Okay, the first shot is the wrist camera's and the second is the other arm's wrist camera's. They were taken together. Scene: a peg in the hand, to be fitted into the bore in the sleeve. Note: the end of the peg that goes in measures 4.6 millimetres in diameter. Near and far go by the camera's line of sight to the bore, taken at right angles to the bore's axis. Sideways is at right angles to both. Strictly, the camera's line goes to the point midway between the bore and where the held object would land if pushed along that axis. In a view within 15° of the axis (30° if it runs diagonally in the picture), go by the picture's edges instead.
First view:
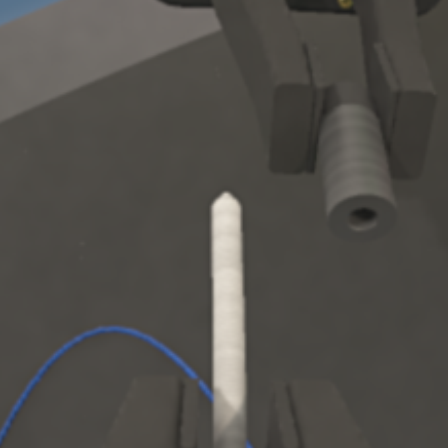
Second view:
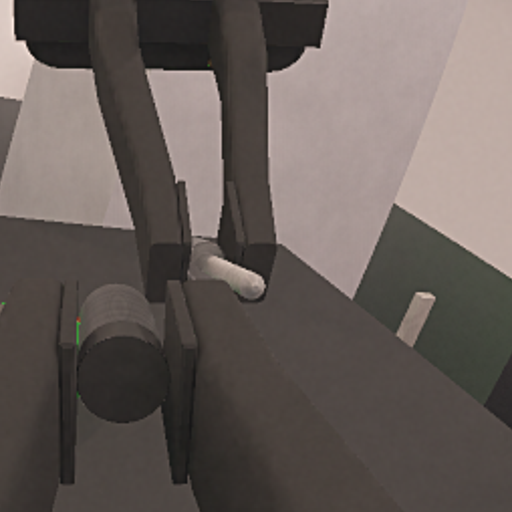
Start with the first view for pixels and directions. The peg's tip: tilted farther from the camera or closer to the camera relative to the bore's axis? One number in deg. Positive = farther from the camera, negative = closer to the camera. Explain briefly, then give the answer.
Tip at (226, 195)
30 mm back along its center line: (229, 351)
If it were straight, that would be at (224, 340)
The difference has a component of 11.9 px farther from the camera
At about 3.92 px/mm, that's 11.9 / 3.92 = 3.0 mm
Its tail end leans asin(3.0 / 30) = 6° that way, so its tip points closer to the camera
=> -6

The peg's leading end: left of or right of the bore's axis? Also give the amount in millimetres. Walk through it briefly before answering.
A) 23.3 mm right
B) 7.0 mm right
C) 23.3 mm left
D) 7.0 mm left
Tip at (226, 195), bore at (362, 219)
Gap along the axis ≈ 0.6 mm
Pushed straight in, it lands at (226, 192)
Its miss has a component of 134.2 px left
Scale that way ≈ 5.77 px/mm
Offset = 134.2 / 5.77 = 23.3 mm
=> C

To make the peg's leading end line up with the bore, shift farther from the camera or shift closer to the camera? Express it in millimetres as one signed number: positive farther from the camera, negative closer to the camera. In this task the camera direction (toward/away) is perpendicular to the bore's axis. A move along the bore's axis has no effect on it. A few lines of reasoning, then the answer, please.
The first view: tip at (226, 195), bore at (362, 219)
The second view: tip at (255, 288), bore at (115, 319)
Let g be the gap along the axis, d the offset away from the first view's camera, and s the offset to the right in the first view
s ≈ -23.3 mm
In the first view it looks -7.4 mm out along the axis: 0.73 g + 0.68 d + 0.07 s = -7.4
In the second view it looks 2.1 mm out along the axis: 0.26 g - 0.93 d + 0.28 s = 2.1
Solving: g = 0.6 mm, d = -9.1 mm
=> 9.1

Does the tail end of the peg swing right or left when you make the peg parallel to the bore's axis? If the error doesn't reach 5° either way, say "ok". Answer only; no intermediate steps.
ok

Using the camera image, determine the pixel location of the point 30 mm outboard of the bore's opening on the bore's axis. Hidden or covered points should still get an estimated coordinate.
(381, 361)

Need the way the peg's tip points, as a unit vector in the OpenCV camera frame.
[0.02, -0.84, 0.54]

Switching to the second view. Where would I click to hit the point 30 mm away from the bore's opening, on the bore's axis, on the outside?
(111, 282)

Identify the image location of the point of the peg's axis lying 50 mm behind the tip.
(207, 263)

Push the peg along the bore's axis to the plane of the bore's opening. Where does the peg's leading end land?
(256, 289)
